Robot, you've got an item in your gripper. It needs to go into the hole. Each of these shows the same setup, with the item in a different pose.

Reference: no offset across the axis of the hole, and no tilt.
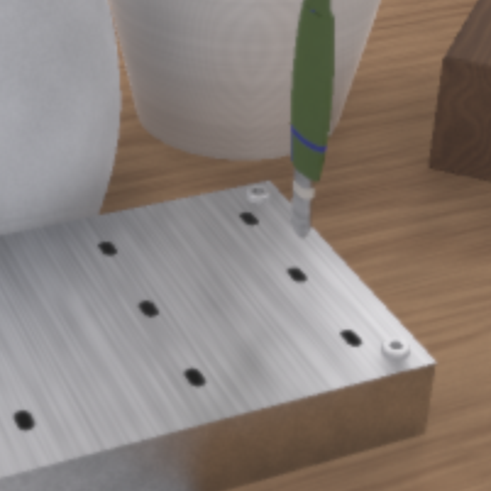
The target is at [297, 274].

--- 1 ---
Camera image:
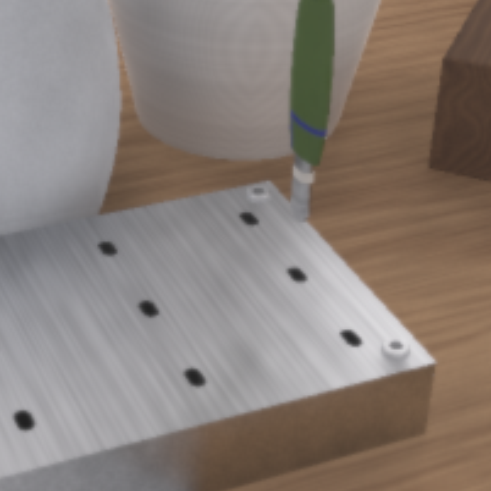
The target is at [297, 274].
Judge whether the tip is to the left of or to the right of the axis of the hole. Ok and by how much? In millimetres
0 mm
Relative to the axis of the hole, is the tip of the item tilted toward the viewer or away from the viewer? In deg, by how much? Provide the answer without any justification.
0°
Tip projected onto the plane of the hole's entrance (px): [296, 266]

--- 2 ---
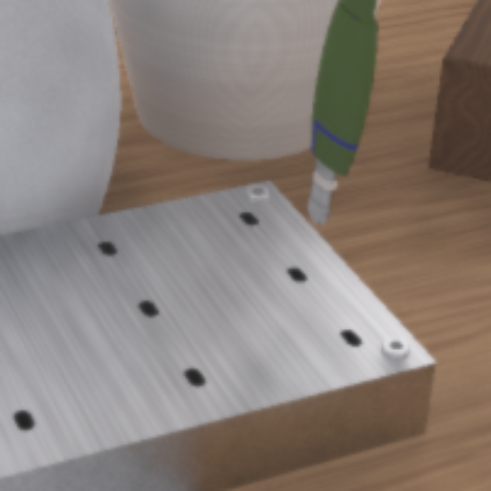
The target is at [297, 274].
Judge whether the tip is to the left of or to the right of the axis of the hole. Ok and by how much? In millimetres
Right, 3 mm
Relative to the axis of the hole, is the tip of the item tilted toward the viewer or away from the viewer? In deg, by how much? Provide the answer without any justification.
Away, 8°
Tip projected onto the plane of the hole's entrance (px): [313, 270]

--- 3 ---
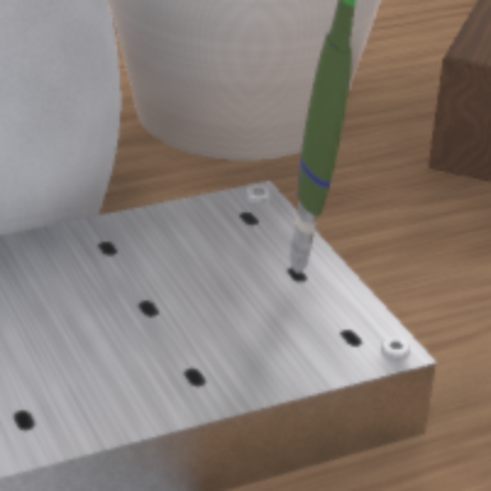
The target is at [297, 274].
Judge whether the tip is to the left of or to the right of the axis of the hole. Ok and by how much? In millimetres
0 mm
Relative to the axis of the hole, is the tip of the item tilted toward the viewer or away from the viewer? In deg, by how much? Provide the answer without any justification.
Toward, 3°
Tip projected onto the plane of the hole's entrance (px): [295, 284]

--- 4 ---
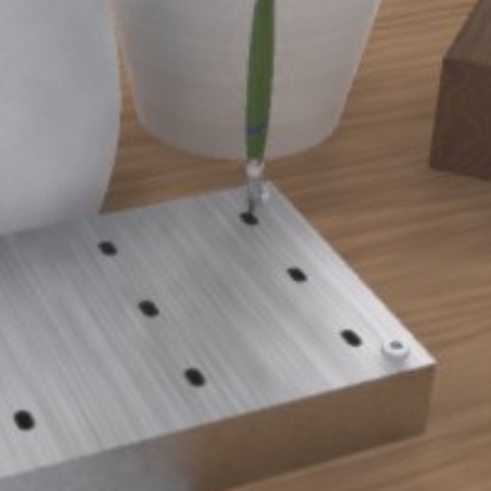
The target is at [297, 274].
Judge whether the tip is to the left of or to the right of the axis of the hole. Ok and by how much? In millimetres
Left, 10 mm
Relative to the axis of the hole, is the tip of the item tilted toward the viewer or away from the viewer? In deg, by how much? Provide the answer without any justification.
0°
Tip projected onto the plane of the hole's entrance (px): [252, 209]

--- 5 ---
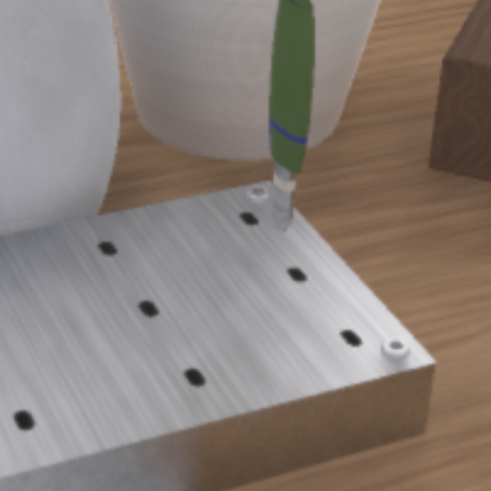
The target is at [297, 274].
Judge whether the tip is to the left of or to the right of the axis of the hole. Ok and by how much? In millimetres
Left, 4 mm
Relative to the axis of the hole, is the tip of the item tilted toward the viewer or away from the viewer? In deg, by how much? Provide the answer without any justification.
Toward, 1°
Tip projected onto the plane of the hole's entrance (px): [277, 276]

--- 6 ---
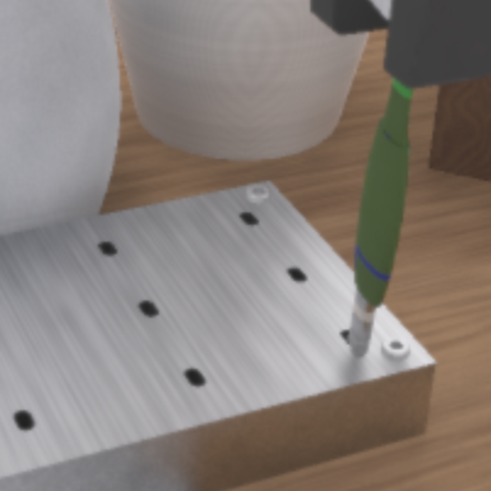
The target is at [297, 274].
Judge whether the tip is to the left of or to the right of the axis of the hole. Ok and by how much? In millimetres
Right, 13 mm
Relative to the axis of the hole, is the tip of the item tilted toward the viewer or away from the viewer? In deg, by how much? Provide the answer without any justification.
Away, 3°
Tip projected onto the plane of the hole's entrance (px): [356, 353]

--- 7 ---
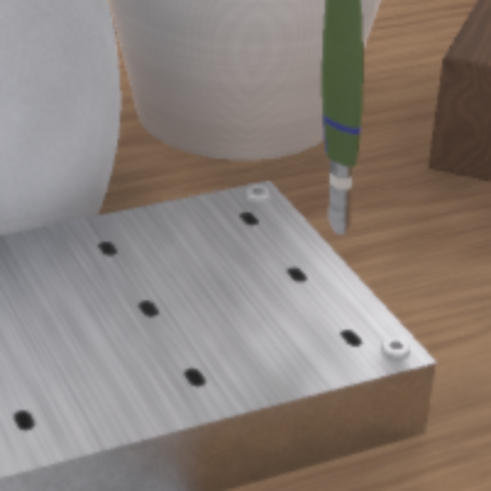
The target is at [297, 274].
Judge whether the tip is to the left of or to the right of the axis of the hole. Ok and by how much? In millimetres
Right, 8 mm
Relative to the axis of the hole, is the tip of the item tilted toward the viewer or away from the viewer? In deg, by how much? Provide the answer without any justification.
Toward, 9°
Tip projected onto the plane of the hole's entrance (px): [334, 285]
